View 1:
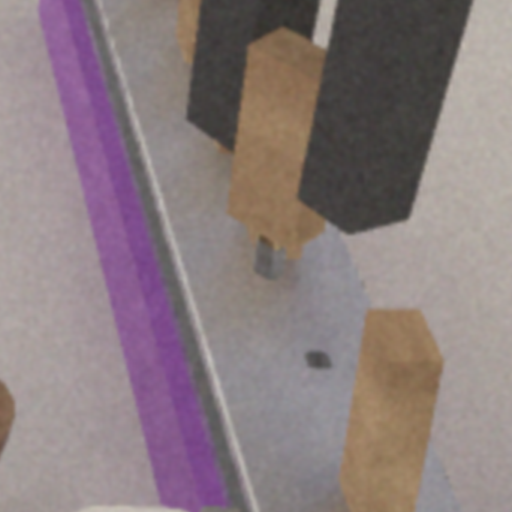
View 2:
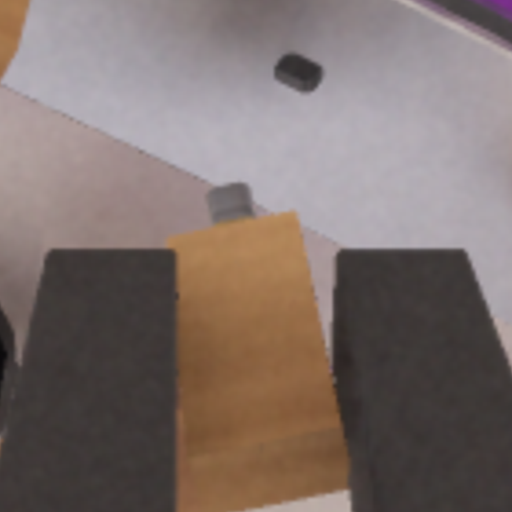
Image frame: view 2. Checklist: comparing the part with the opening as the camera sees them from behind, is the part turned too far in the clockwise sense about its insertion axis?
No

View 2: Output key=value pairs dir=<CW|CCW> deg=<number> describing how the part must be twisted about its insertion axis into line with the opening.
dir=CW deg=41

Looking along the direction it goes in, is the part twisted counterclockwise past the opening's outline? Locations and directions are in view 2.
Yes.

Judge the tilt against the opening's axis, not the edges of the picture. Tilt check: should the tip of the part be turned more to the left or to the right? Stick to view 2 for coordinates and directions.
right

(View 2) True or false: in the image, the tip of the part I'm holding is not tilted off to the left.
False

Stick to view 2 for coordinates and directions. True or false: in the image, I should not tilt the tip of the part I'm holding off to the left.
True

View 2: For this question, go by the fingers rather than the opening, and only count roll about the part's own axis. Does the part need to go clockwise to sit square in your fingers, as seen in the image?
Yes

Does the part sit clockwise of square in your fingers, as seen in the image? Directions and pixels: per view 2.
No

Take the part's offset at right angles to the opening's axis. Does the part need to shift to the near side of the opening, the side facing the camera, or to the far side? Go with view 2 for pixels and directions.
near

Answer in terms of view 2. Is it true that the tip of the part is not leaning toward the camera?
No

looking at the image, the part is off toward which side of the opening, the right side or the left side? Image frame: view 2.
the left side

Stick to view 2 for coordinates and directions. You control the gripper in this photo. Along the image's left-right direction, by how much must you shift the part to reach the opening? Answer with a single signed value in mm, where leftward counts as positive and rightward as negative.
-6.0 mm
